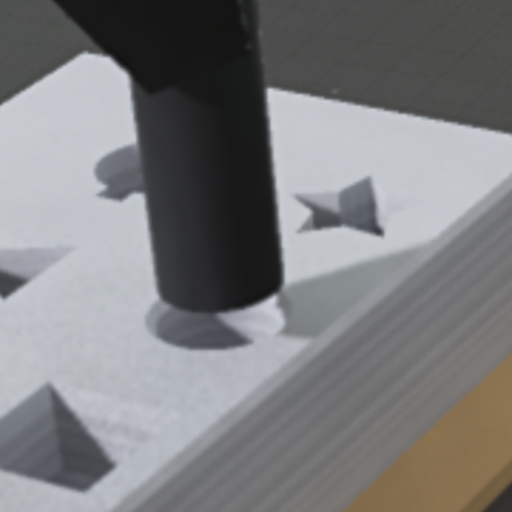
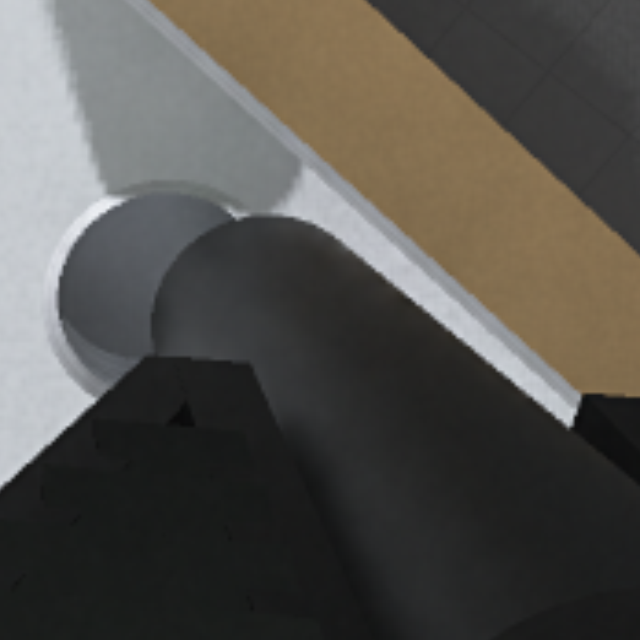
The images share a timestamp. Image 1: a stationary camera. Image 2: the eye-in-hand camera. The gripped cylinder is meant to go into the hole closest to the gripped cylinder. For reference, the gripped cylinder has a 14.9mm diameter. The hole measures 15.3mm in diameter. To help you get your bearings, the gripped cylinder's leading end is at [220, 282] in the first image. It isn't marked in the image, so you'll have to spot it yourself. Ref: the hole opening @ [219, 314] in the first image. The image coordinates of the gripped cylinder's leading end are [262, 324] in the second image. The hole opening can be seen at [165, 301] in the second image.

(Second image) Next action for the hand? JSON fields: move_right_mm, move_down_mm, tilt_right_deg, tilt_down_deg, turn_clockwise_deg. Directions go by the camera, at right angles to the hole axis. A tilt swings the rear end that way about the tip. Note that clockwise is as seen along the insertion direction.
{"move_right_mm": -5.6, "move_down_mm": 0.2, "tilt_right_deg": 0, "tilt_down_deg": 0, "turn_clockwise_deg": 0}

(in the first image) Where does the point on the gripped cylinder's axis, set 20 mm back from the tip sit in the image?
[202, 120]

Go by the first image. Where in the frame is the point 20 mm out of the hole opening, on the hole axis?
[201, 157]

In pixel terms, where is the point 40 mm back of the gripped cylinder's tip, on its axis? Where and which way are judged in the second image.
[449, 571]

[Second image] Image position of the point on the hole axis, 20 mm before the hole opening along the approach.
[208, 381]

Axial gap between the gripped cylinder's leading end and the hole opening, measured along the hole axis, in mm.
6.9 mm

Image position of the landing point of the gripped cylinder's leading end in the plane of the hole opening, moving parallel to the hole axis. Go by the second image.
[244, 300]

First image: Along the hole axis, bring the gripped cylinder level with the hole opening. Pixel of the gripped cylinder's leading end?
[226, 335]

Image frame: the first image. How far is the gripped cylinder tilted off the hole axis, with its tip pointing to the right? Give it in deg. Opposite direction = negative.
0
